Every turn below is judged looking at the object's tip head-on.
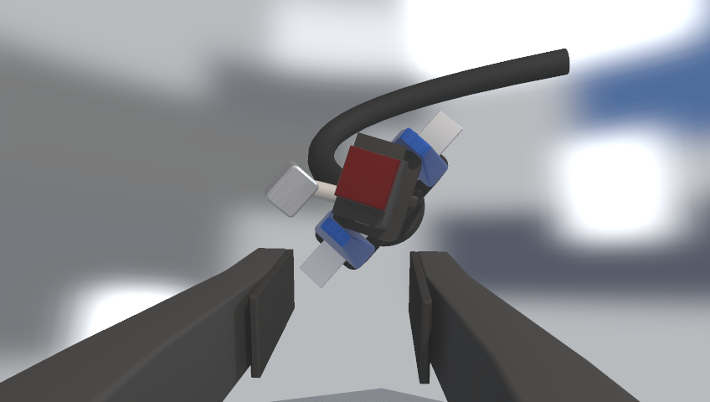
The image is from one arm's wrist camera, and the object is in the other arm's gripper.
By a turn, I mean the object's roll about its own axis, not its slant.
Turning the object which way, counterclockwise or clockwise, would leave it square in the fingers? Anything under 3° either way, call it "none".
Clockwise
